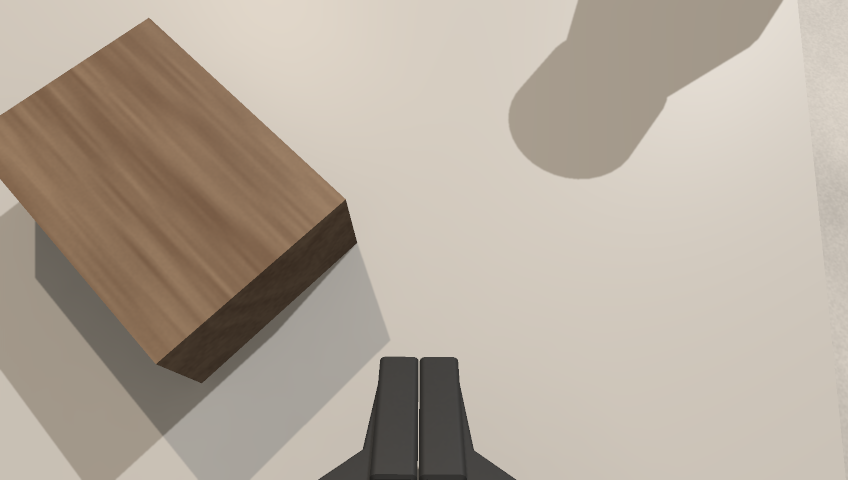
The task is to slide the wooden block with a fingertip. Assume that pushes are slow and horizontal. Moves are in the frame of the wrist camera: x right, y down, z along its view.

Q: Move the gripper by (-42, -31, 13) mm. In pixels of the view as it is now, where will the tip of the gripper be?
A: (221, 233)

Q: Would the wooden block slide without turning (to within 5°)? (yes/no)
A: yes
